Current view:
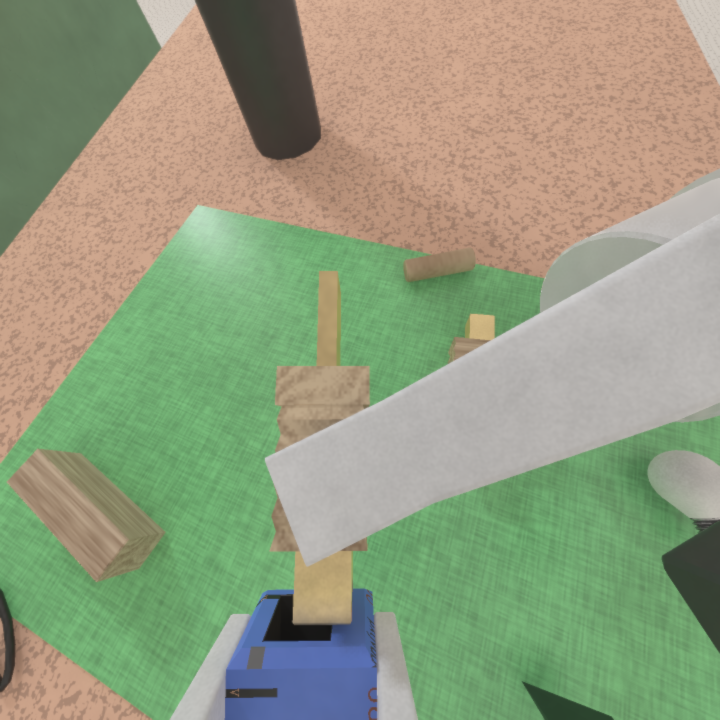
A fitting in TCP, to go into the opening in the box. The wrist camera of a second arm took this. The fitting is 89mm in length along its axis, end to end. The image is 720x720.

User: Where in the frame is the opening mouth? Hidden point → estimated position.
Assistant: (303, 615)
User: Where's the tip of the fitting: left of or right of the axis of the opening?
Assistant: Right
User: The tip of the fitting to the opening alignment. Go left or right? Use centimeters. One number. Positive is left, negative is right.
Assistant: 0.56
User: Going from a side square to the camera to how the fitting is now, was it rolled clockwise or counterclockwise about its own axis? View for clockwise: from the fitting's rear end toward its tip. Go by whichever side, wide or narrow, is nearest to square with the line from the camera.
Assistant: Clockwise
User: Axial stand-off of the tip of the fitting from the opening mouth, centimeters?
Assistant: 0.12 cm
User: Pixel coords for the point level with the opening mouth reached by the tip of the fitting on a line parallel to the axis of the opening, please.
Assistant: (325, 613)
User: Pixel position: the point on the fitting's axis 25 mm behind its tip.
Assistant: (327, 501)
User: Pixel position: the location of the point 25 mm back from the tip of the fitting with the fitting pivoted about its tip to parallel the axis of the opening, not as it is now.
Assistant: (324, 505)
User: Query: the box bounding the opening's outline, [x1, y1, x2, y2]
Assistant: [263, 594, 335, 640]
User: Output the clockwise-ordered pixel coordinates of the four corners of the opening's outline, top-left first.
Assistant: (280, 595), (335, 594), (329, 639), (263, 640)
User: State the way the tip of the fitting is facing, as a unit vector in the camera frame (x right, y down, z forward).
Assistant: [0.00, 0.98, -0.22]
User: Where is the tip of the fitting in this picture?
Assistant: (325, 608)
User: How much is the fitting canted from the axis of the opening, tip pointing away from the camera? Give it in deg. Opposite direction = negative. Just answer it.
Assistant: -7
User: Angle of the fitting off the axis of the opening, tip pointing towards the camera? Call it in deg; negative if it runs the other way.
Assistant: 7
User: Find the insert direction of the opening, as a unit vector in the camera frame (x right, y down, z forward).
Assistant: [0.02, 1.00, -0.09]
